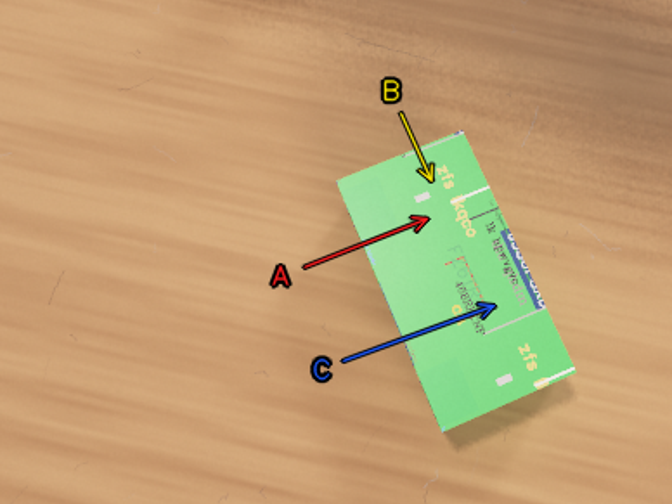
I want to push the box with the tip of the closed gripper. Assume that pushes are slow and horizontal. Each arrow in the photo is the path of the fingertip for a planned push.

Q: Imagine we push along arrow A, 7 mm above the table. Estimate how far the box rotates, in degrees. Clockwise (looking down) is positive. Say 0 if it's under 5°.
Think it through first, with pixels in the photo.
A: The push goes from (304, 267) to (426, 218).
In the photo, it goes mostly right.
The center of mass is at (451, 282). Projected to the push's height, it's at (450, 286).
The push's line passes above the center of mass.
Pushing right, above the center of mass, turns it clockwise.
Answer: 37
